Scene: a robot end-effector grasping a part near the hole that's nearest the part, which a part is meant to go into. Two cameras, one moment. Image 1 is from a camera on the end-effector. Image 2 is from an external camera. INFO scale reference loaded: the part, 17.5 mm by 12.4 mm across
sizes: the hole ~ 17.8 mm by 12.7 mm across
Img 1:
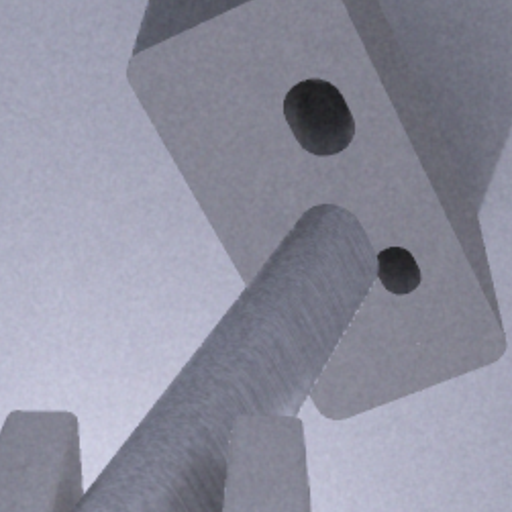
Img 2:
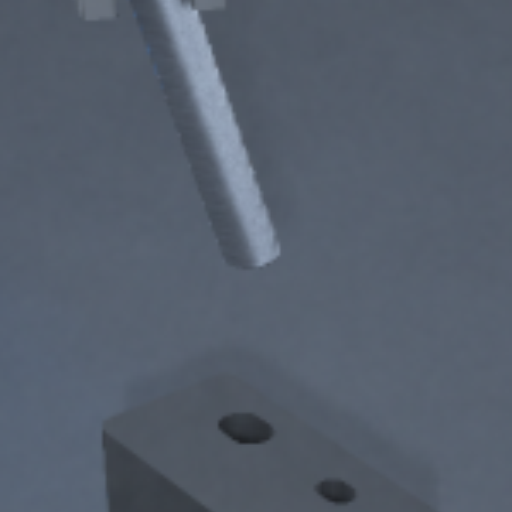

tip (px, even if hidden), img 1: (338, 249)
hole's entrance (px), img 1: (319, 117)
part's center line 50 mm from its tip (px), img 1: (246, 384)
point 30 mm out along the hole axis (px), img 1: (320, 182)
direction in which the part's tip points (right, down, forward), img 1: [0.30, -0.38, 0.88]
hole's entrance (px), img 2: (246, 428)
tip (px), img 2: (253, 257)
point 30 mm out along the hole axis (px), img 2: (243, 335)
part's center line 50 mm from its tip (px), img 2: (193, 88)
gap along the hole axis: 54.2 mm
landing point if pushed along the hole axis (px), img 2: (257, 428)
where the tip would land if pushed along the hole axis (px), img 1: (333, 121)
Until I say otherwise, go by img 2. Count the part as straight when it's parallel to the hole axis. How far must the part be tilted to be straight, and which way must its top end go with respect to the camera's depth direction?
2.6 degrees, top end toward the camera
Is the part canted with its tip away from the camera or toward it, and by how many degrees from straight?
Tip toward the camera, 2.6°
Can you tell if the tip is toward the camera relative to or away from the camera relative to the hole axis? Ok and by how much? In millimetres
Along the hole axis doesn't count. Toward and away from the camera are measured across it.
toward, 0.2 mm
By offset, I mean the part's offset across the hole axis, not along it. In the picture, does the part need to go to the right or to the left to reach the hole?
It needs to go to the left.
